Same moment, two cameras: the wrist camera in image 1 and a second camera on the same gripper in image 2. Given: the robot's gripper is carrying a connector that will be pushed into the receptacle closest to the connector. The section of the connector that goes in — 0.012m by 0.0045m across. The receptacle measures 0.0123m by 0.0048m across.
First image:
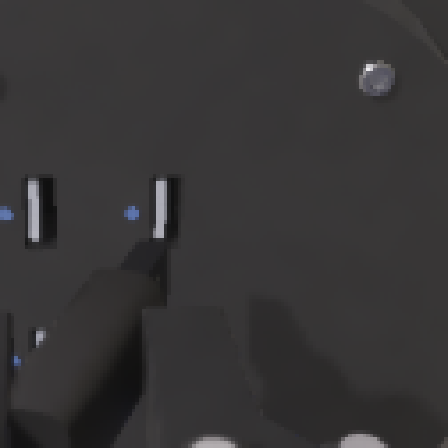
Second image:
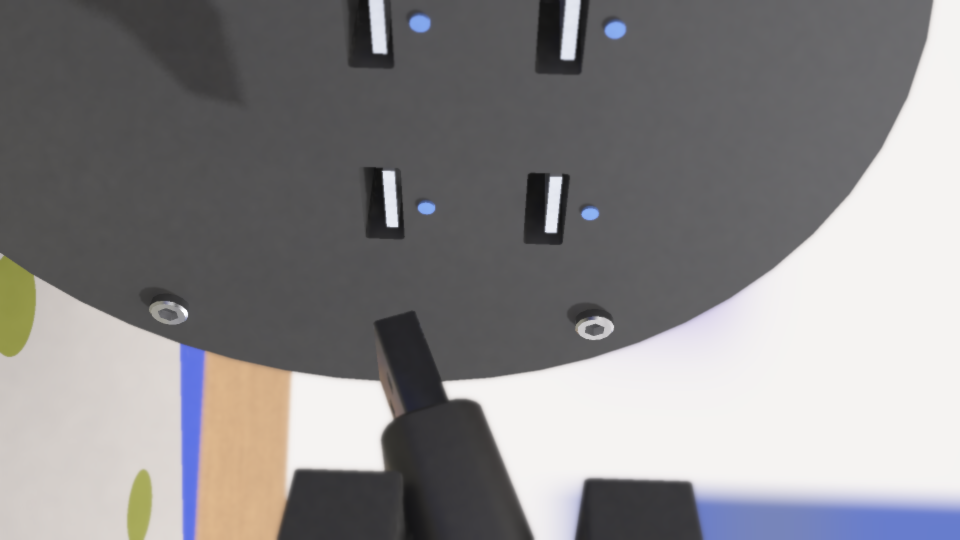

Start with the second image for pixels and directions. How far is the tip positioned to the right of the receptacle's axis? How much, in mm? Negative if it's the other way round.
+3
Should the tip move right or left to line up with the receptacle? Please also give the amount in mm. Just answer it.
Left, 3 mm
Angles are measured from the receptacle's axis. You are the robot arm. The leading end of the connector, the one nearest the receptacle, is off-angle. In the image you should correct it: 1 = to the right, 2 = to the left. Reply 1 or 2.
1
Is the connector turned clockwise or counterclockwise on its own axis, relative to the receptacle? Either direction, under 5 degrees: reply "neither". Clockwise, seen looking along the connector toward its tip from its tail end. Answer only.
neither
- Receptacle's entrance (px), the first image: (166, 212)
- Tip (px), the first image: (153, 279)
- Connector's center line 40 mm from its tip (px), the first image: (47, 438)
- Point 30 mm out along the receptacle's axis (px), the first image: (183, 318)
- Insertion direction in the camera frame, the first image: [-0.06, -0.62, 0.78]
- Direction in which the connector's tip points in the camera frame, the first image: [0.30, -0.56, 0.77]
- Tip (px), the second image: (396, 346)
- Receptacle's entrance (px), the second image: (382, 204)
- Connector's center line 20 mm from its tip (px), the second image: (456, 512)
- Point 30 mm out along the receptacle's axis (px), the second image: (354, 423)
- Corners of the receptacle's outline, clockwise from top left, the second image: (358, 166), (400, 168), (404, 239), (365, 238)
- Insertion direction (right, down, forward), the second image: [0.03, -0.77, 0.64]
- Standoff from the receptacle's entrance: 20 mm
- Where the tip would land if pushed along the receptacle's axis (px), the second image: (410, 206)
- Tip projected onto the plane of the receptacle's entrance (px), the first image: (144, 211)
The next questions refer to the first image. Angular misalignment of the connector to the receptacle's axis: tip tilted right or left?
Right
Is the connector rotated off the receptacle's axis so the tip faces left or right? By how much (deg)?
Right, 21 degrees
